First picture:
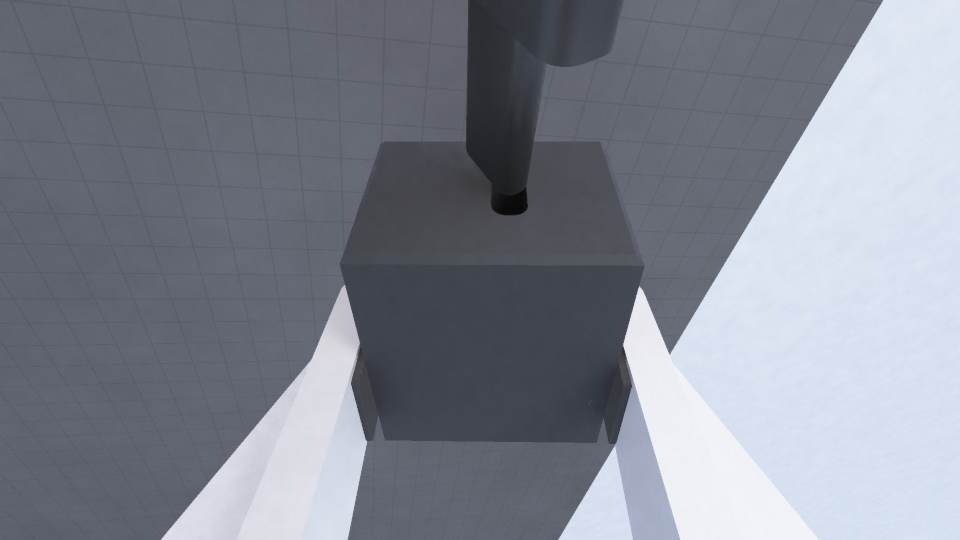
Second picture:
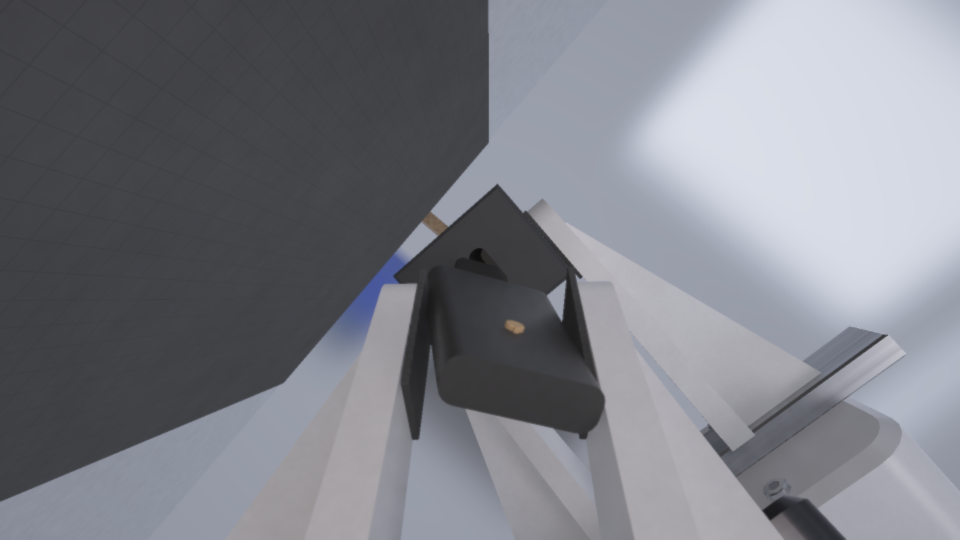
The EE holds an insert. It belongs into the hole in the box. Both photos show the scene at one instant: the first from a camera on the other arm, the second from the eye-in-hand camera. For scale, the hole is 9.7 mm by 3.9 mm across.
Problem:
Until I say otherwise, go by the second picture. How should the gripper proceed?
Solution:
Swing the insert's rear end 12 deg to the left and 10 deg toward the top of the picture, pivoting on its leading end. Turn it 33 deg clockwise, as seen from its rear end. Move the insert 2 mm to the right. Then slide it straight in.
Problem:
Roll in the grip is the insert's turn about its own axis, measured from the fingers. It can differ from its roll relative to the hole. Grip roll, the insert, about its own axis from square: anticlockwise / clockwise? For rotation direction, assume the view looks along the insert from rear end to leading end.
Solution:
Clockwise
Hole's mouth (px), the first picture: (508, 189)
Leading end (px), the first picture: (495, 167)
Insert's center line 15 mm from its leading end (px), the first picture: (506, 43)
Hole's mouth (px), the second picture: (488, 268)
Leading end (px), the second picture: (477, 269)
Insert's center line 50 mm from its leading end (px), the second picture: (517, 379)
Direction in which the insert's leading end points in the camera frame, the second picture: [-0.09, -0.23, 0.97]
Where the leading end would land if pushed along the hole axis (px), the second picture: (478, 268)
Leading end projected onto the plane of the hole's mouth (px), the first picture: (495, 183)
